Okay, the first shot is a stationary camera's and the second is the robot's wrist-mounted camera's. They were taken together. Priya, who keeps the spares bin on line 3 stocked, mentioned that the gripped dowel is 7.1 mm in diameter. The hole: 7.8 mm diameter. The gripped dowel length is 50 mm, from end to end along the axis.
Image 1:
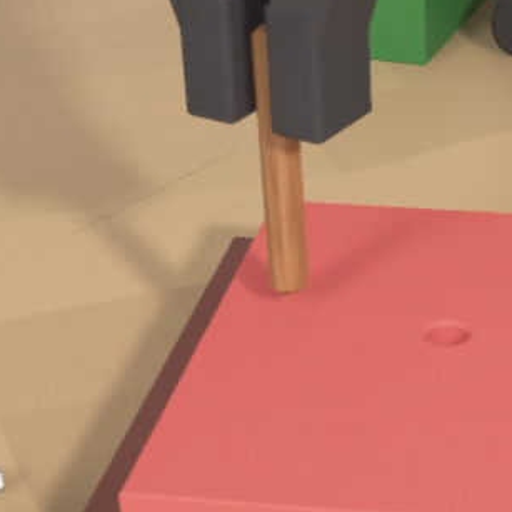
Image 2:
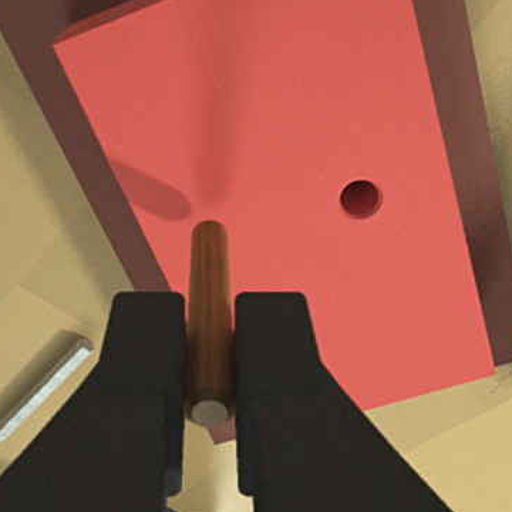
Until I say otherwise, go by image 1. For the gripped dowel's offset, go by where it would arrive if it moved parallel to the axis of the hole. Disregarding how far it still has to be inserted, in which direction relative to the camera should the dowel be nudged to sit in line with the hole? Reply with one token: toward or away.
toward
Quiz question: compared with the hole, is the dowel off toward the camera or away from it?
Away from it
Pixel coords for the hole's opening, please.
[446, 333]
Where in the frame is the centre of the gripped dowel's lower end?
[289, 288]
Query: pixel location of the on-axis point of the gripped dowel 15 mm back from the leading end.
[284, 214]
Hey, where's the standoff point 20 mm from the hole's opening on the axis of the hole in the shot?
[445, 233]
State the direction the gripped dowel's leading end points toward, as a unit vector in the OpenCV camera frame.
[0.01, 0.87, 0.50]
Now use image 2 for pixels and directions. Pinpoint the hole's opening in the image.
[359, 199]
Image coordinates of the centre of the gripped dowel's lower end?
[209, 233]
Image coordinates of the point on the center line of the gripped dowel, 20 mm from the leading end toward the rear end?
[209, 289]
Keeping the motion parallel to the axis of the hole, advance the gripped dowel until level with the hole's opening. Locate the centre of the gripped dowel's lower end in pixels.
[209, 223]
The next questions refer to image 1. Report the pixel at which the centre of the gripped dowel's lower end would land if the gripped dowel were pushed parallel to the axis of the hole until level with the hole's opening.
[290, 307]
